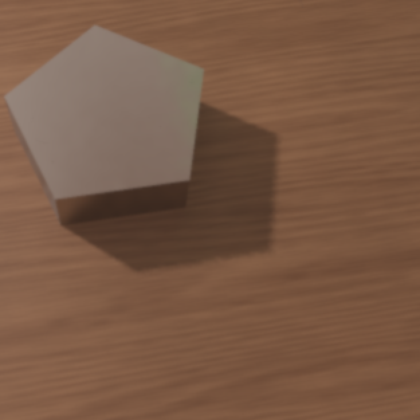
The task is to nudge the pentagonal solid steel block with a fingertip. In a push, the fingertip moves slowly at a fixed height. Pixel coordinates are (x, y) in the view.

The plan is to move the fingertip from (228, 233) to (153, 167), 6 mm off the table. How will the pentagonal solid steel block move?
It slides along with almost no turn.
